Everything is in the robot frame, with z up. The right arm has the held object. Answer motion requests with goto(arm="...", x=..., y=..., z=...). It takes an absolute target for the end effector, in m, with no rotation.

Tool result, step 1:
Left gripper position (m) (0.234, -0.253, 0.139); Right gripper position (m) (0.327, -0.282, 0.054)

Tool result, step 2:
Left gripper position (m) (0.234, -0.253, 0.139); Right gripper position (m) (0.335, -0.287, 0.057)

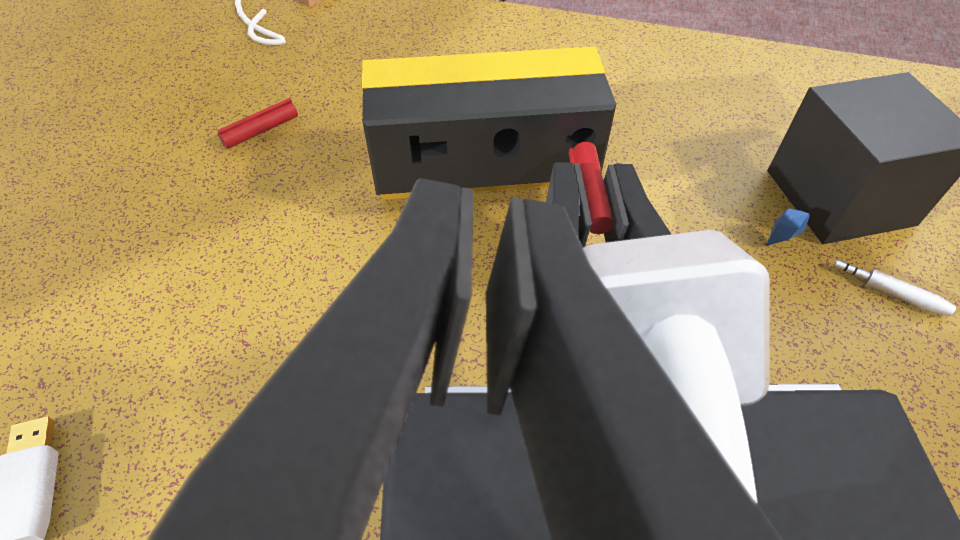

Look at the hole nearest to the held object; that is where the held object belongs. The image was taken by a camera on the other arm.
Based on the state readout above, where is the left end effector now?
(0.234, -0.253, 0.139)
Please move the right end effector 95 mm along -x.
goto(arm="right", x=0.240, y=-0.287, z=0.057)
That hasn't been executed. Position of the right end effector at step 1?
(0.327, -0.282, 0.054)
